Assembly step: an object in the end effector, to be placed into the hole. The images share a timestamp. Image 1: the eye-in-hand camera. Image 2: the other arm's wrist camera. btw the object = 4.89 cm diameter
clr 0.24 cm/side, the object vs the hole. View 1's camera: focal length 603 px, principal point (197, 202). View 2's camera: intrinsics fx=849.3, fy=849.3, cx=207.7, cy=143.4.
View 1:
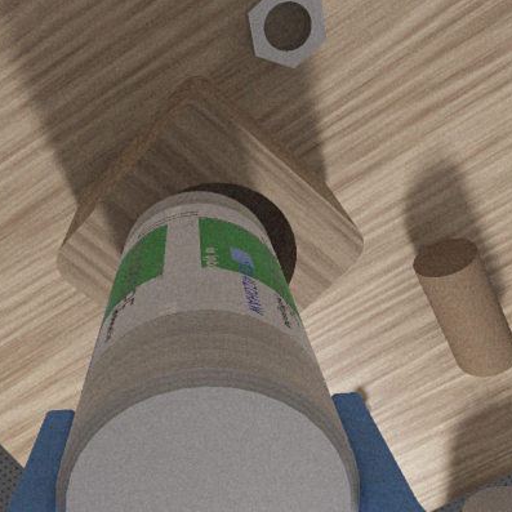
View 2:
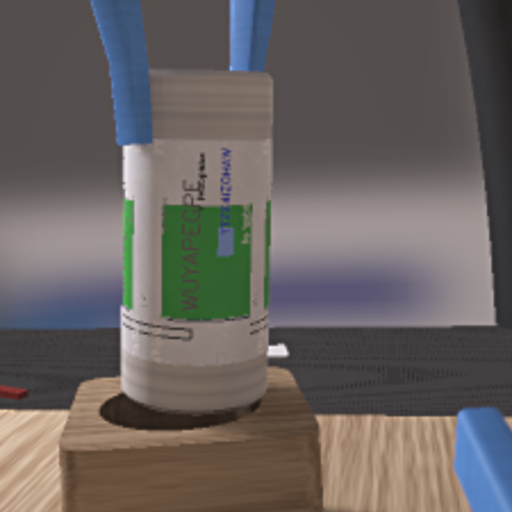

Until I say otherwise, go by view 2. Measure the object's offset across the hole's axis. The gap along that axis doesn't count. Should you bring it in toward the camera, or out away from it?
In toward the camera

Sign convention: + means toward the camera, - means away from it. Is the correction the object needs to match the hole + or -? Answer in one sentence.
The correction is +.

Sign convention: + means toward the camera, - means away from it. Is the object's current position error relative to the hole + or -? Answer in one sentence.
The error is -.

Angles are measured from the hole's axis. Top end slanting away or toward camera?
toward

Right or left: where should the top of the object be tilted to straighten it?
left

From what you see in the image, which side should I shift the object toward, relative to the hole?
The left
